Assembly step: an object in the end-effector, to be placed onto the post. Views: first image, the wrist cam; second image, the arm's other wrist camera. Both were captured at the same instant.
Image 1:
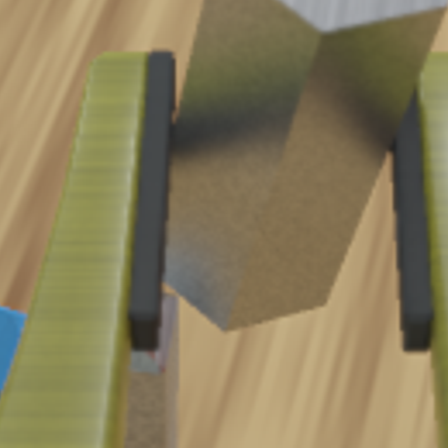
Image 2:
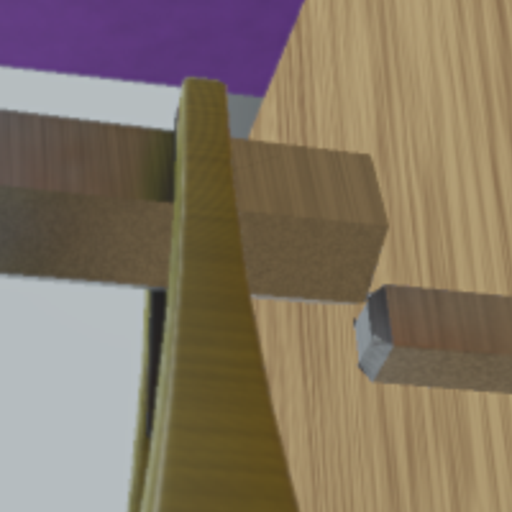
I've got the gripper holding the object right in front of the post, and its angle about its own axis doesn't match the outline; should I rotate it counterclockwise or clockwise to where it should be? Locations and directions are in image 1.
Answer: Rotate it 2° counterclockwise.

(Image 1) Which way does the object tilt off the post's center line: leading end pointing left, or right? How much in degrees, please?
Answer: left, 7°

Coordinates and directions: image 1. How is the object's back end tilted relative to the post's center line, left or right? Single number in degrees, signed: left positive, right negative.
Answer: -7

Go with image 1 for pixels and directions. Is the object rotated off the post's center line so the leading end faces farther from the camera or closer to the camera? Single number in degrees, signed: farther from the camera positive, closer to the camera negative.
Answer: +8

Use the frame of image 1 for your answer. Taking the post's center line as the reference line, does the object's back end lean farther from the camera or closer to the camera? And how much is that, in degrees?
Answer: closer, 8°

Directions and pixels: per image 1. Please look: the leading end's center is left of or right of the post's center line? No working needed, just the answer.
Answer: right

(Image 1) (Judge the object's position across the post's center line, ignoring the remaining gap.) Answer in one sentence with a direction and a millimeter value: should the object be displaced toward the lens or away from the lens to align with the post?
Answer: It should be displaced 6.1 mm toward the lens.

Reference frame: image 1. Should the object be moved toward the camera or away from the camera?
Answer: toward the camera
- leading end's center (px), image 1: (242, 240)
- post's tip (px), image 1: (124, 316)
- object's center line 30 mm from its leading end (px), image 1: (297, 66)
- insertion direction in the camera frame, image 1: [-0.04, 0.71, 0.70]
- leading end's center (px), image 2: (349, 231)
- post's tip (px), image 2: (362, 331)
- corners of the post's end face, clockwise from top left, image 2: (368, 289), (375, 341), (357, 373), (351, 322)
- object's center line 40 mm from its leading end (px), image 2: (39, 199)
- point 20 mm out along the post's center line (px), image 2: (209, 317)
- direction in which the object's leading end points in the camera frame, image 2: [0.94, 0.12, 0.33]
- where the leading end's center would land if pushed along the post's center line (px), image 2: (380, 234)
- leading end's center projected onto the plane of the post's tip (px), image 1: (241, 265)

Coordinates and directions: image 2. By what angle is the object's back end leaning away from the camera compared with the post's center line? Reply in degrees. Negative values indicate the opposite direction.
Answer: -11

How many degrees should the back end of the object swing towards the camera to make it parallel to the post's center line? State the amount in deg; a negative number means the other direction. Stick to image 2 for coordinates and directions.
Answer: -11

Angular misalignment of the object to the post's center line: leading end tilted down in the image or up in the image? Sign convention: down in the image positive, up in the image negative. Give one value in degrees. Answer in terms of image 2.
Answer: 0
